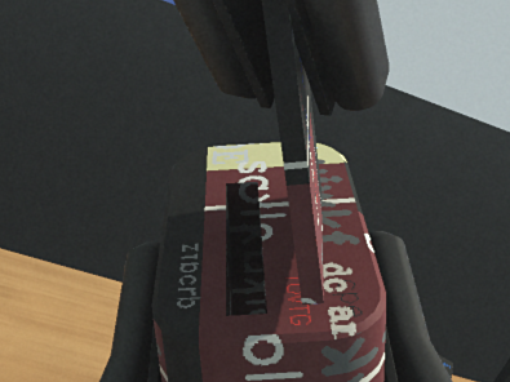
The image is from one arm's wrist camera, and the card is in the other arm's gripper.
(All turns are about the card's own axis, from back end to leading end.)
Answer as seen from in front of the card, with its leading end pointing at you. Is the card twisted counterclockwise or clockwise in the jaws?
Clockwise
